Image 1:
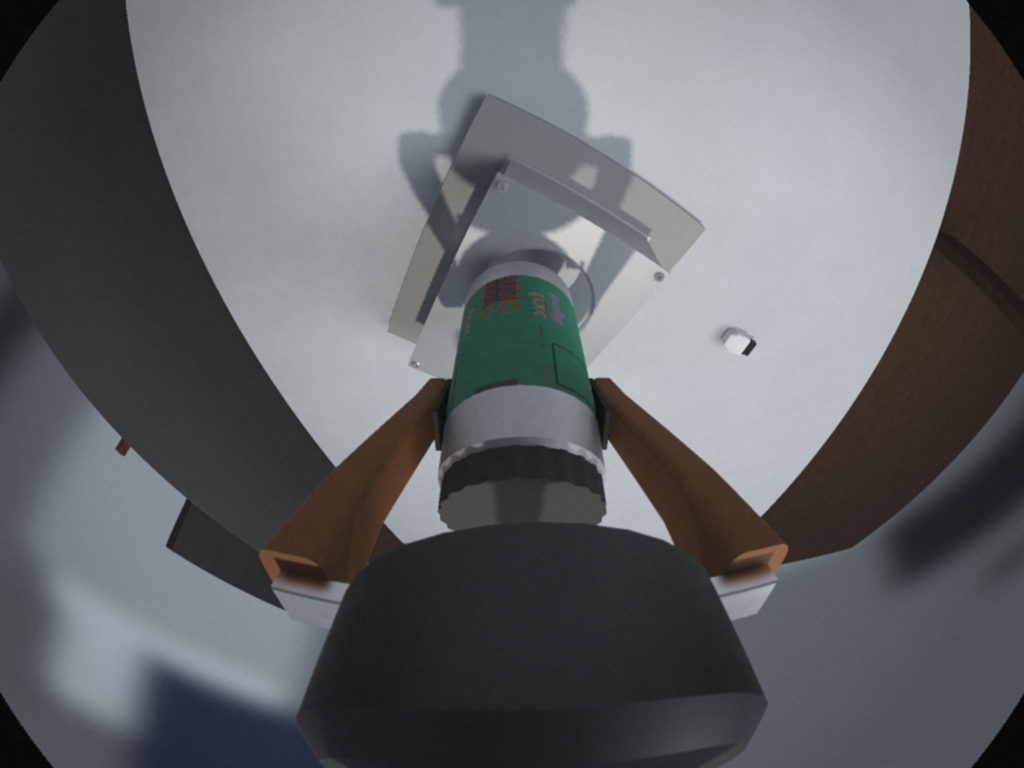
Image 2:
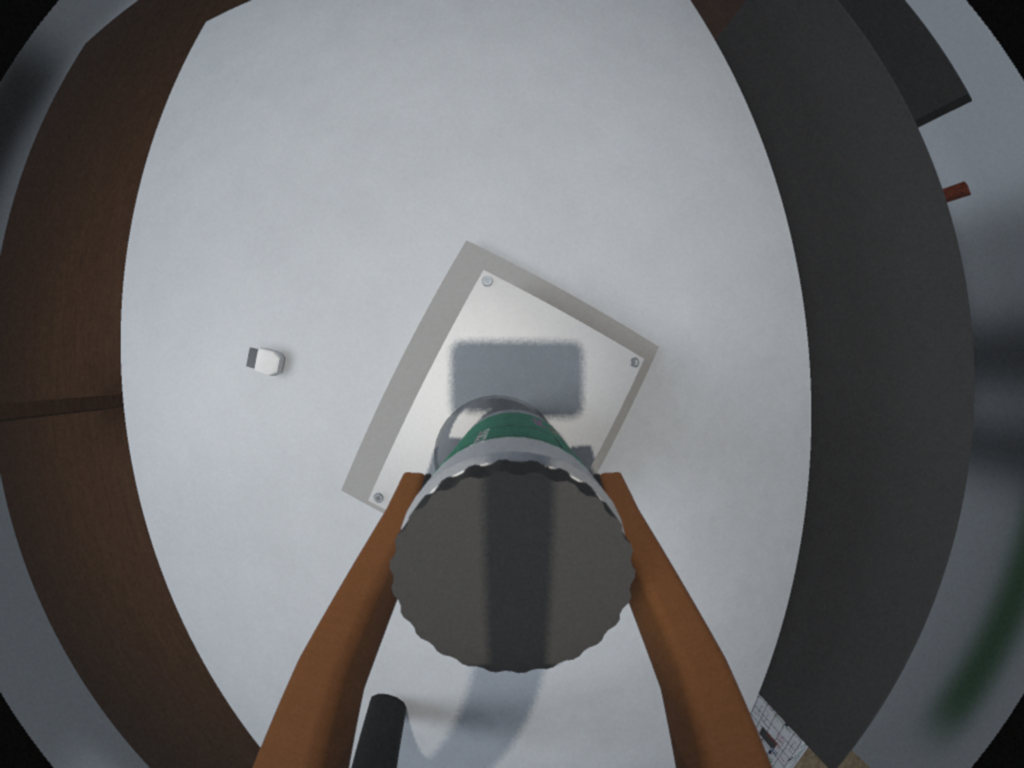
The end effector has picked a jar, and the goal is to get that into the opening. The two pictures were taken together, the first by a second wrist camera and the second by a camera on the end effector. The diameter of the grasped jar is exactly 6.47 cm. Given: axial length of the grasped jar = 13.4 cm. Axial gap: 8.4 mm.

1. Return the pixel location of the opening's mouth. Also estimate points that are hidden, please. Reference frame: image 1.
[533, 302]
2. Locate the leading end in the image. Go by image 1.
[518, 306]
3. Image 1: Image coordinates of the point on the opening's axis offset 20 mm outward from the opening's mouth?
[532, 320]
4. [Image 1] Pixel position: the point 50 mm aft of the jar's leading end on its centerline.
[519, 362]
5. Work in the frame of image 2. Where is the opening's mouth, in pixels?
[496, 458]
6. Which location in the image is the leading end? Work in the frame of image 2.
[512, 463]
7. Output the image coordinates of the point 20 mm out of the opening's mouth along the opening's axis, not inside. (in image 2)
[498, 466]
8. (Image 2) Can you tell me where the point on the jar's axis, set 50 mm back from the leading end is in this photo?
[512, 489]
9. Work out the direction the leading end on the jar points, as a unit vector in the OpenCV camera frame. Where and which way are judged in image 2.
[0.00, -0.03, 1.00]
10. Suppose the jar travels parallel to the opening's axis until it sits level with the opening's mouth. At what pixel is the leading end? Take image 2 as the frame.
[511, 460]
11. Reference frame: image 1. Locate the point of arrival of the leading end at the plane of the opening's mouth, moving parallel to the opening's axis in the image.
[519, 299]
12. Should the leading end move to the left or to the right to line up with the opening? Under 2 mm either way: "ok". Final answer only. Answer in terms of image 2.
Left
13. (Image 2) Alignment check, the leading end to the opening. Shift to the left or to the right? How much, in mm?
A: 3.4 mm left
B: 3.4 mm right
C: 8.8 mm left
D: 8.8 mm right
C
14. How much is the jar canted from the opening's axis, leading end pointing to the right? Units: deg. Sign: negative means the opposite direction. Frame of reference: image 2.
5
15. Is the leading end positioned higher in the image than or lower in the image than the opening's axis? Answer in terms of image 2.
Lower
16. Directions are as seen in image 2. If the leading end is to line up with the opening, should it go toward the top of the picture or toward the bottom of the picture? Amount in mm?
Up, 1.6 mm
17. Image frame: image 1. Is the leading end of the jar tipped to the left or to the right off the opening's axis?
Left
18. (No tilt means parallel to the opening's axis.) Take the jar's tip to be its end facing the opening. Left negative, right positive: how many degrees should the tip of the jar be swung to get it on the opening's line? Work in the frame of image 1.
5°
